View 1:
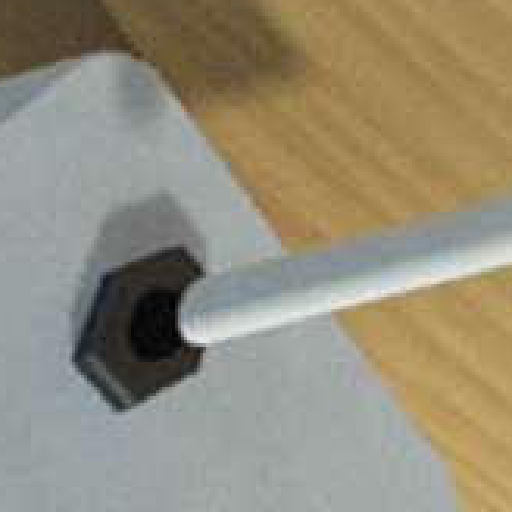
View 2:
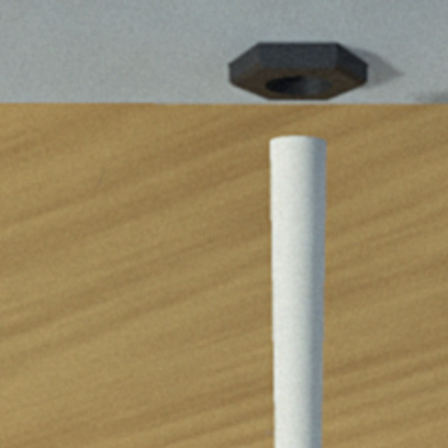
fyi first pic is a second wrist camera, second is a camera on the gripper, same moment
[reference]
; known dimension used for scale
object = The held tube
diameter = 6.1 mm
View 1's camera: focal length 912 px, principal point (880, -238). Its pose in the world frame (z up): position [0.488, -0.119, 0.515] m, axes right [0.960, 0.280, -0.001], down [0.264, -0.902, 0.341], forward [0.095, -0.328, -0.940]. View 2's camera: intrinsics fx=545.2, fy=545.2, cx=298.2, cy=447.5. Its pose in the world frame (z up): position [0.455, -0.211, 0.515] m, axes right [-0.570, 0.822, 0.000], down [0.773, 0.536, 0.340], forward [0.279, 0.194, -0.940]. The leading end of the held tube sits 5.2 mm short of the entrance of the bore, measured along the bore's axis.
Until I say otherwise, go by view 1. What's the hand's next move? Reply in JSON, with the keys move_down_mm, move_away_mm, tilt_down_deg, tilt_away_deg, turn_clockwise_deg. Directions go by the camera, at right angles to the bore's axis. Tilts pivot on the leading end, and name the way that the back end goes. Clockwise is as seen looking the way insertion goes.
{"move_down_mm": 0.1, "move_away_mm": 0.0, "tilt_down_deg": 0, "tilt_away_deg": 0, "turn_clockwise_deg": 0}
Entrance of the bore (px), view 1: (162, 321)
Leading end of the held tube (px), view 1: (206, 308)
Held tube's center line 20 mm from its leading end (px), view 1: (384, 261)
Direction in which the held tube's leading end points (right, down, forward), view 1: [-0.95, 0.30, 0.11]
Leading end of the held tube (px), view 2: (298, 141)
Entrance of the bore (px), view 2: (298, 86)
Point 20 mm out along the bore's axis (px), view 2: (297, 283)
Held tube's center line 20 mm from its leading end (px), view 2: (298, 327)
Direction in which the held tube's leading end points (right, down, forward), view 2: [0.00, -0.94, -0.34]
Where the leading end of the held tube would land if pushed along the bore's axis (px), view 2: (298, 86)
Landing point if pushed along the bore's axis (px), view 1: (161, 320)
